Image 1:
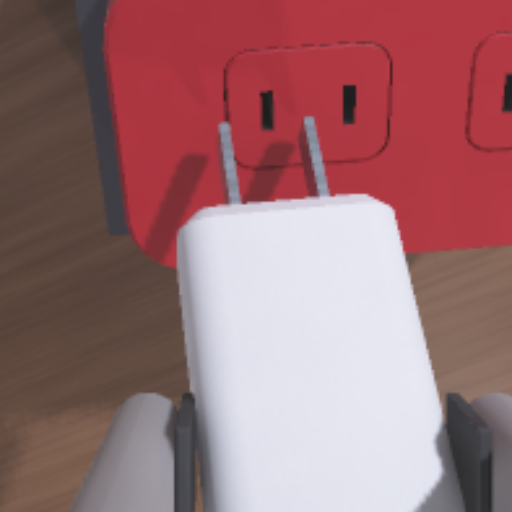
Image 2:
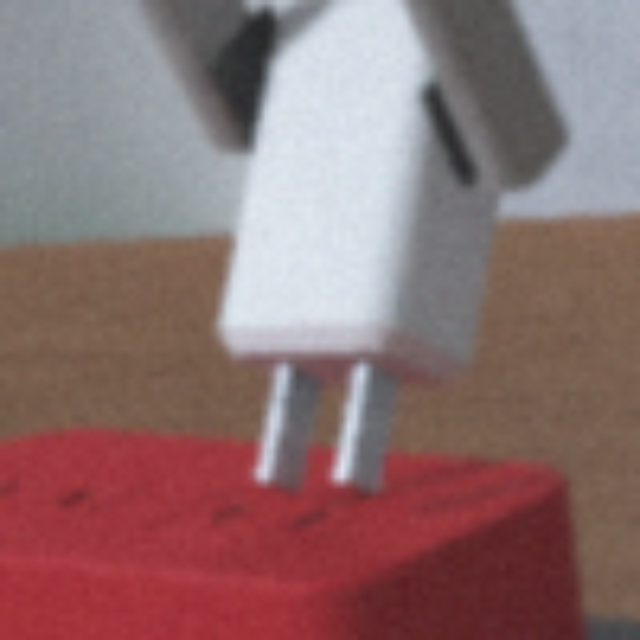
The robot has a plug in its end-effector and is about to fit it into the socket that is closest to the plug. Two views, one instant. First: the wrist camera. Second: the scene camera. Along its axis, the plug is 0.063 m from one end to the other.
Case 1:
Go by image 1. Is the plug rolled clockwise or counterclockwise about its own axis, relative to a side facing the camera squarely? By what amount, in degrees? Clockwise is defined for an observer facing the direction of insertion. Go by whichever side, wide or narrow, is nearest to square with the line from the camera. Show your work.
Across its tip, its midline runs from (217, 132) to (309, 125)
Square to the camera, that would run from (217, 136) to (310, 120)
So it's rolled about 11° clockwise
So: clockwise, 11 deg

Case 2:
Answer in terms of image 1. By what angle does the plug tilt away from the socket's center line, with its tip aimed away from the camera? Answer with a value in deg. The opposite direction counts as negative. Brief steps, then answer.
If it were straight, the plug would be seen about 28° from end-on
It's seen about 61° from end-on
Its back end leans 61 - 28 = 33° away from the camera, so its tip points towards the camera
So: -33
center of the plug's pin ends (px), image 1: (263, 128)
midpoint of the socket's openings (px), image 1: (308, 108)
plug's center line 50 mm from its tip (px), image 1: (322, 472)
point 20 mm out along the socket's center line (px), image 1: (329, 172)
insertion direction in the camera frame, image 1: [-0.07, -0.48, 0.87]
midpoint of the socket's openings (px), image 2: (269, 515)
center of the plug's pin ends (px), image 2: (317, 489)
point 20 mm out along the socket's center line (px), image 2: (246, 360)
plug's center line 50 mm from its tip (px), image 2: (389, 109)
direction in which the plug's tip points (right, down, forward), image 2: [-0.15, 0.97, -0.17]
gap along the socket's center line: 3.6 mm
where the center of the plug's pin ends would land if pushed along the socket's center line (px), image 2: (321, 517)
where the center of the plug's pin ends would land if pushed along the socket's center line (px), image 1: (261, 118)
